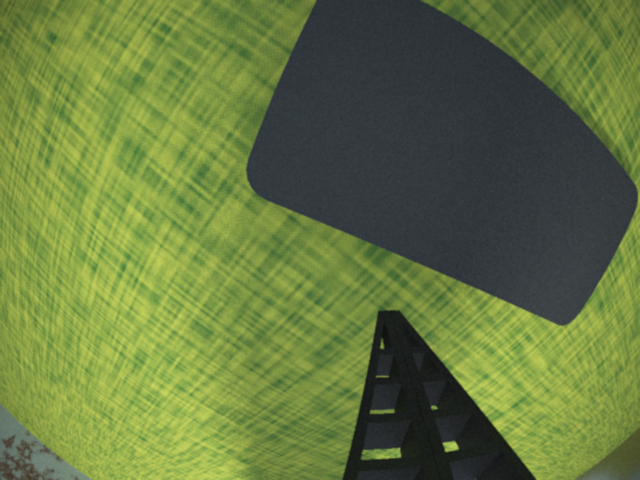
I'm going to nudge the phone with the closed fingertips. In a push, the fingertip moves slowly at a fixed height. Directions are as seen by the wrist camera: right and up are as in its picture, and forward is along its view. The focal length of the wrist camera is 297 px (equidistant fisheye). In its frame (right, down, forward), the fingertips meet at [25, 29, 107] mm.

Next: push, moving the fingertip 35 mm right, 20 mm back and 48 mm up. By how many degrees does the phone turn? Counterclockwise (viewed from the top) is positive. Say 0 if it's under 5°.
0
